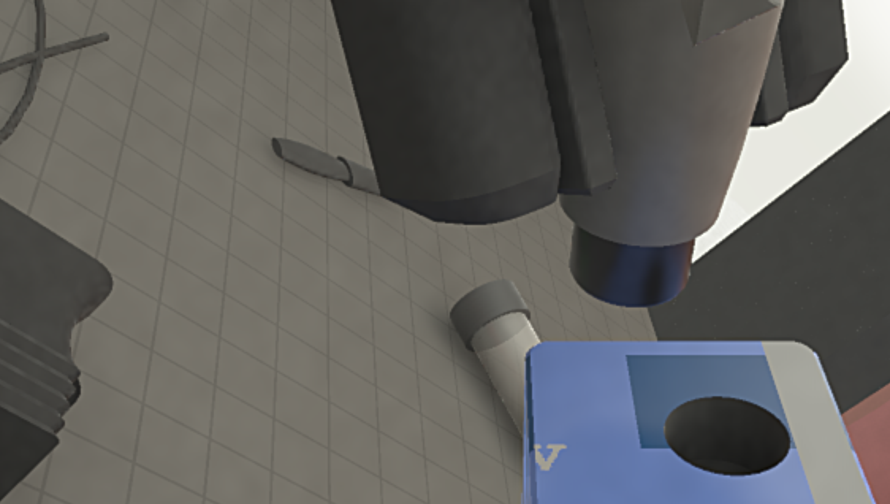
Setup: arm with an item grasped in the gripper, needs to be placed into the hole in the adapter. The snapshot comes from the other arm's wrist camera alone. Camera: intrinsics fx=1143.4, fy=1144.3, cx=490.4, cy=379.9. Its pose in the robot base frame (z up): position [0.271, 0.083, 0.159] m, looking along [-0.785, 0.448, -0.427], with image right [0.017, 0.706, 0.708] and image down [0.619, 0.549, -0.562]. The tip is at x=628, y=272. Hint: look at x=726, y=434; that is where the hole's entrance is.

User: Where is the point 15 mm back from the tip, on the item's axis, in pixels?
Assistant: x=660, y=49
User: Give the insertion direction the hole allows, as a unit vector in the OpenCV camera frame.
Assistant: [0.00, 0.80, 0.60]
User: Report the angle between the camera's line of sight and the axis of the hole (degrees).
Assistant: 52°
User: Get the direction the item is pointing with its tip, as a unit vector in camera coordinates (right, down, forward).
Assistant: [-0.04, 0.75, 0.67]
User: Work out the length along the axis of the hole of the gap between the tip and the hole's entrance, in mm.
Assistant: 7.6 mm
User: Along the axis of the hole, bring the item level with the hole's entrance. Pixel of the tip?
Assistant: x=620, y=369
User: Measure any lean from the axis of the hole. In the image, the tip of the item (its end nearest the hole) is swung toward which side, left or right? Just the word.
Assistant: left
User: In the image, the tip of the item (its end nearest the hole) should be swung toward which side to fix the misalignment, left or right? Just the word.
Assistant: right
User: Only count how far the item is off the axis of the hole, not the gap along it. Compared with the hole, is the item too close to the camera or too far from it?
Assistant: Too far
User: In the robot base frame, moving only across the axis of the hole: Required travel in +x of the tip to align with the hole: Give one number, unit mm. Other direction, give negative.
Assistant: 6.9
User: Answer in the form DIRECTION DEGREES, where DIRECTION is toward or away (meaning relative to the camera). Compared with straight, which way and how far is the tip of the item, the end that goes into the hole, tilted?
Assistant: away 5
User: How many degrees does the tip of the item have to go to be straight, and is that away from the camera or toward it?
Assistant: 5°, toward the camera
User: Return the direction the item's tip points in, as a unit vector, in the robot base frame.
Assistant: [-0.06, 0.68, -0.73]
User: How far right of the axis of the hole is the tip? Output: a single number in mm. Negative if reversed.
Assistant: -7.2
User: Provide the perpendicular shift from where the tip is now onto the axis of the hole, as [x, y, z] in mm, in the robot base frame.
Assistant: [6.9, 4.0, 4.3]
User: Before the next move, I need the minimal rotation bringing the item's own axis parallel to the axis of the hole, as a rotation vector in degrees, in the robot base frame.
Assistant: [2, -4, -4]
